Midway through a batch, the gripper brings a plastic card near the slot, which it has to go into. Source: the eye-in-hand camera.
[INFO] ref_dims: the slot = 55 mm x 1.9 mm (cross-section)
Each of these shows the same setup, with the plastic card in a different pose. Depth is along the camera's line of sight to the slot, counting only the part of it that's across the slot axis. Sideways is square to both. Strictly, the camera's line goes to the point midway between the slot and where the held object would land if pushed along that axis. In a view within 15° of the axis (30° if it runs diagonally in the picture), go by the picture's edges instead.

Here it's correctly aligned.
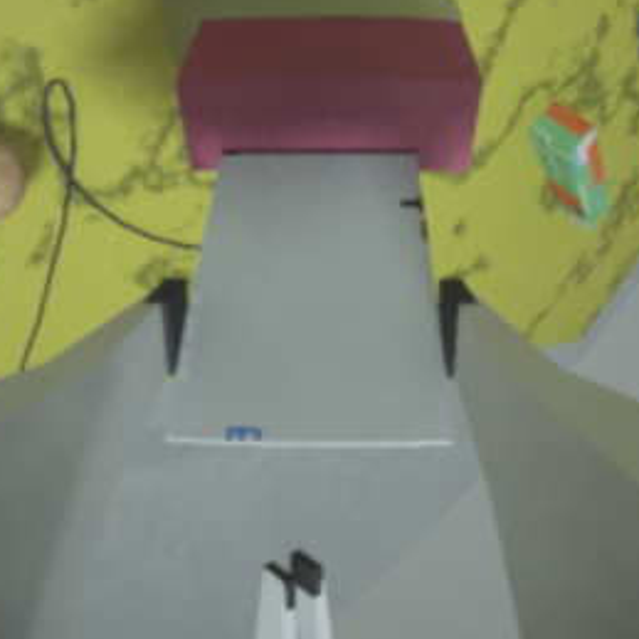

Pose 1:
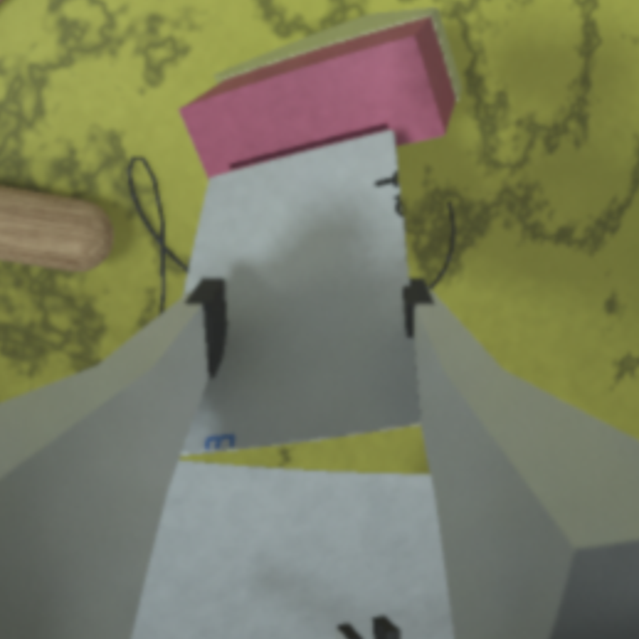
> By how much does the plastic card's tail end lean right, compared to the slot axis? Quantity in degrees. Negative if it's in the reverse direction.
14

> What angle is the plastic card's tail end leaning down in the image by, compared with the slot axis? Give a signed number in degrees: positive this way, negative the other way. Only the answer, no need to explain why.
16

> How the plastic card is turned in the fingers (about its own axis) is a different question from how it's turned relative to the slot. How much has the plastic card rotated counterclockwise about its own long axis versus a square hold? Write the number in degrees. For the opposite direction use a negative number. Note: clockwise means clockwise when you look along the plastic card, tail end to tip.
18

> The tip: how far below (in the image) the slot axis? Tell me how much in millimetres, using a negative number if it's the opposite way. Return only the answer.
-5
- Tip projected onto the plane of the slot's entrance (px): (317, 132)
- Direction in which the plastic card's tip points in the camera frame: [0.00, -0.72, 0.70]

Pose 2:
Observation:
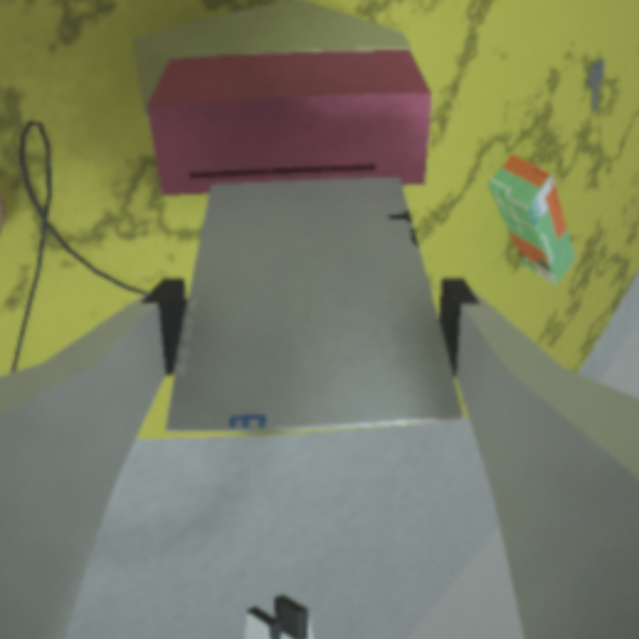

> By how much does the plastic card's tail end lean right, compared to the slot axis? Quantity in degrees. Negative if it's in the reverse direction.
0

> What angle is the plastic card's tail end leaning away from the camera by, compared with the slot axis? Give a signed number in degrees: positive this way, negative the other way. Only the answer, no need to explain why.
-1

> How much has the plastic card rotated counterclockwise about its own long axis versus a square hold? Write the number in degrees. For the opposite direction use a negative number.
0

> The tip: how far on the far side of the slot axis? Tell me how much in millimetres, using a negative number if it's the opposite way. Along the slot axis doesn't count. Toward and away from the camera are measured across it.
-1
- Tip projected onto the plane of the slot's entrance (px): (305, 169)
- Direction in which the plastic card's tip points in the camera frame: [-0.06, -0.59, 0.81]

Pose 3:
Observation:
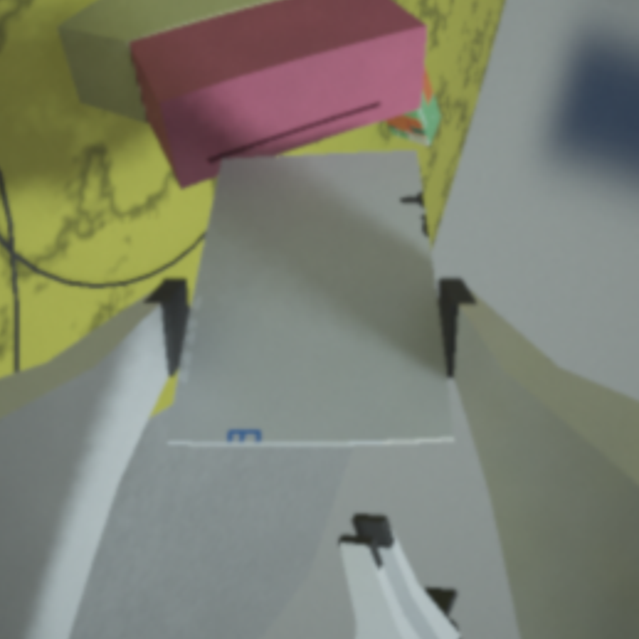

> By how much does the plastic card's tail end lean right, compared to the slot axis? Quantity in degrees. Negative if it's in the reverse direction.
-24

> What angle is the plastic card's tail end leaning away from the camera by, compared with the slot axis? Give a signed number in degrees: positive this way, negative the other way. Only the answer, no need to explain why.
-16

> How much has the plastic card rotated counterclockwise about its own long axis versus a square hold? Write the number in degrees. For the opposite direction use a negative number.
3
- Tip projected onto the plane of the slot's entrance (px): (298, 130)
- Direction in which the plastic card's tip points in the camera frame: [0.00, -0.72, 0.70]

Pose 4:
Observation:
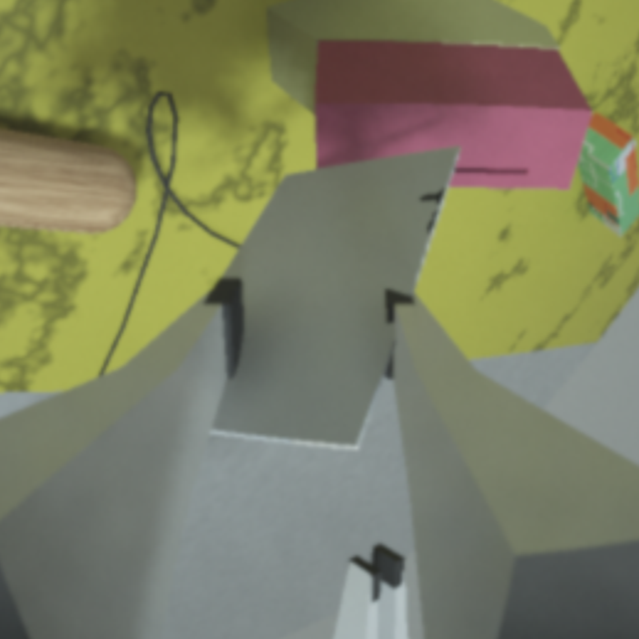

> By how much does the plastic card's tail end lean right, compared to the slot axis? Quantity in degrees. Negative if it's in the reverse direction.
-19

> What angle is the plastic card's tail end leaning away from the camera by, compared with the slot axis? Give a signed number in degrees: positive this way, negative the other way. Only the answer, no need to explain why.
-3

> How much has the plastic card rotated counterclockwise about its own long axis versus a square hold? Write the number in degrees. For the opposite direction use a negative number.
25

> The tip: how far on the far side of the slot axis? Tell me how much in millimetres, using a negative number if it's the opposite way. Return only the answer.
-15
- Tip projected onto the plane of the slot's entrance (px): (366, 138)
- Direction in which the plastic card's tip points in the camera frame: [0.32, -0.68, 0.66]

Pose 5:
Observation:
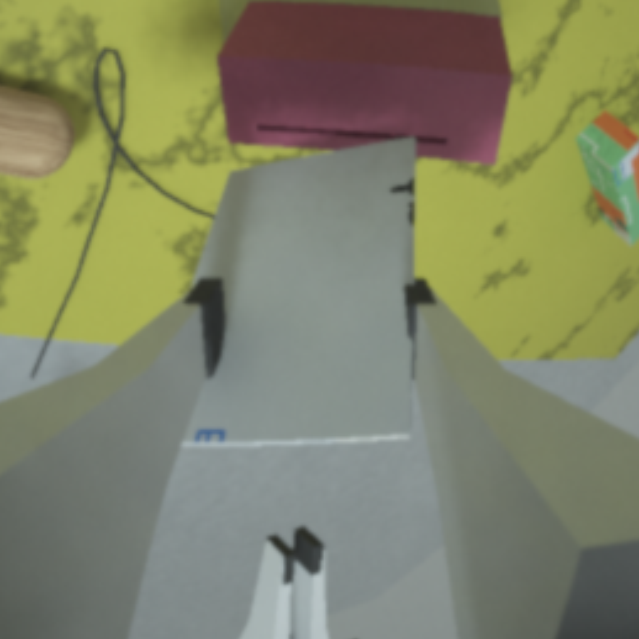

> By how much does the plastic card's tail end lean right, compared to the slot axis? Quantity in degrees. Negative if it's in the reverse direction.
2

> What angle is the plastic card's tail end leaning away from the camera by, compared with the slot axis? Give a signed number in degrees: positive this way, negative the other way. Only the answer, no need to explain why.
0

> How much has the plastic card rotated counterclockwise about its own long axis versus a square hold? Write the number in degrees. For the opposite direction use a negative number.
17
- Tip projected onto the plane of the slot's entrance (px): (324, 132)
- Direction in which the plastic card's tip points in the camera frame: [0.09, -0.72, 0.69]

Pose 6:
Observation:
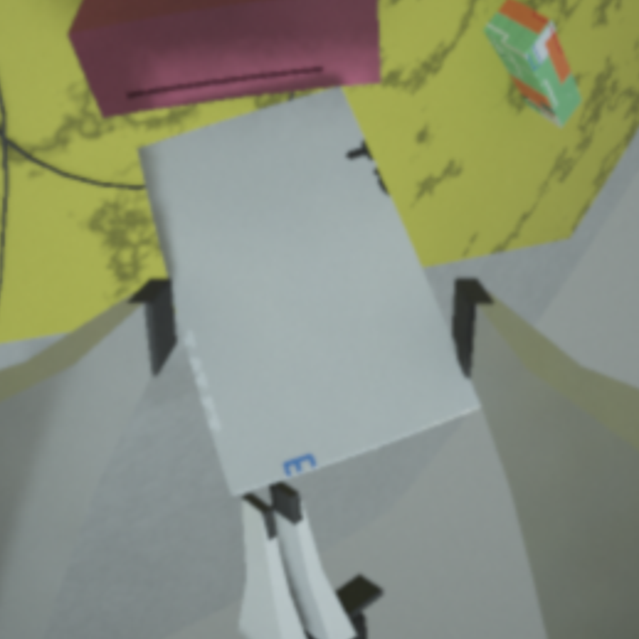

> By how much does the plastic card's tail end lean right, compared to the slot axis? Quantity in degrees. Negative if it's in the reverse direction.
17

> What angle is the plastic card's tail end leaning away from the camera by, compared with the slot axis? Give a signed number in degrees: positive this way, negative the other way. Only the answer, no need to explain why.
10

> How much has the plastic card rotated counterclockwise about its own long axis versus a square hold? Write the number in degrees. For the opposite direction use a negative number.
0

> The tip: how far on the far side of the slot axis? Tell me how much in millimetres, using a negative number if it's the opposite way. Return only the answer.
-2
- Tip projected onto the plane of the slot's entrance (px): (241, 78)
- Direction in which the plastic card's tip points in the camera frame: [-0.34, -0.86, 0.38]

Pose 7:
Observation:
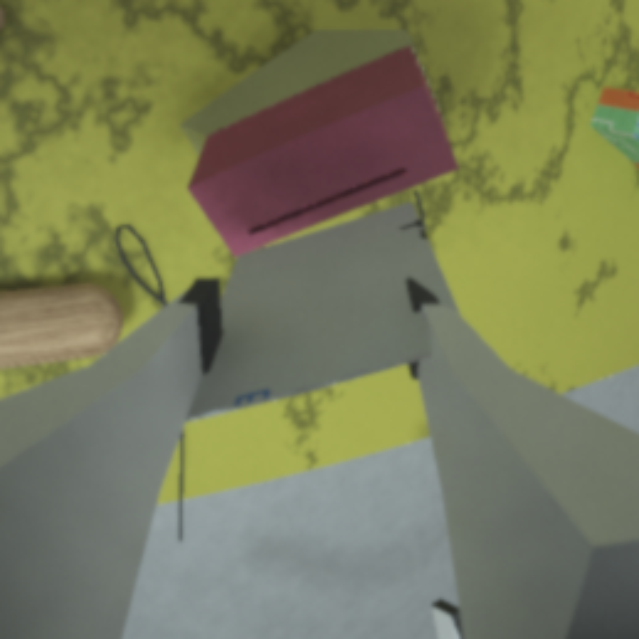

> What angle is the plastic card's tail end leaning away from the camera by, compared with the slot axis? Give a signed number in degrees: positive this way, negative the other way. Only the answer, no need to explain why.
-17

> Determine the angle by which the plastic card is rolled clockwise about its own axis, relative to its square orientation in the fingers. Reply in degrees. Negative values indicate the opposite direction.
-18

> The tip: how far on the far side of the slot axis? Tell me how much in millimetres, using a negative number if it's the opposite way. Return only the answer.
0
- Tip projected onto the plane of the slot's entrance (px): (324, 202)
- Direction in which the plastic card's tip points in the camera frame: [-0.01, -0.33, 0.94]
